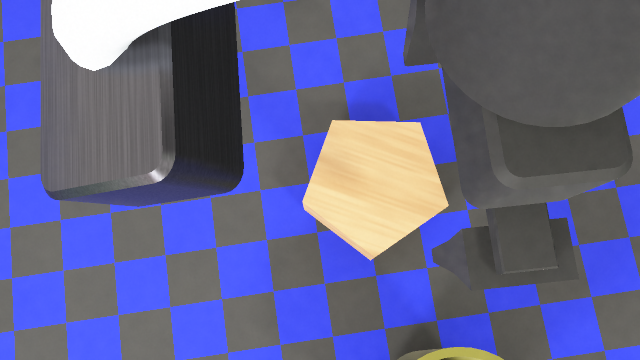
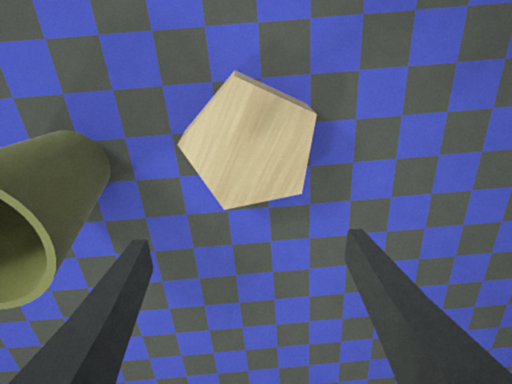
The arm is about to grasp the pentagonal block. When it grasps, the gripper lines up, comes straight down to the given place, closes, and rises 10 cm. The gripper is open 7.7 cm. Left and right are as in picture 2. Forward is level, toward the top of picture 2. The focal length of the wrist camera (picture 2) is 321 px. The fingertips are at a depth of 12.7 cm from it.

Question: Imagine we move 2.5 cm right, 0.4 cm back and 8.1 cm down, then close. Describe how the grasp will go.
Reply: A finger hits the pentagonal block on the way in.

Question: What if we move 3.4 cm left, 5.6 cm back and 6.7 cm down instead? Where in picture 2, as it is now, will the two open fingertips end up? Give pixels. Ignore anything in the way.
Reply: (134, 261) and (253, 255)

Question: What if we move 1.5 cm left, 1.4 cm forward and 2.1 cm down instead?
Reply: (123, 198) and (301, 190)
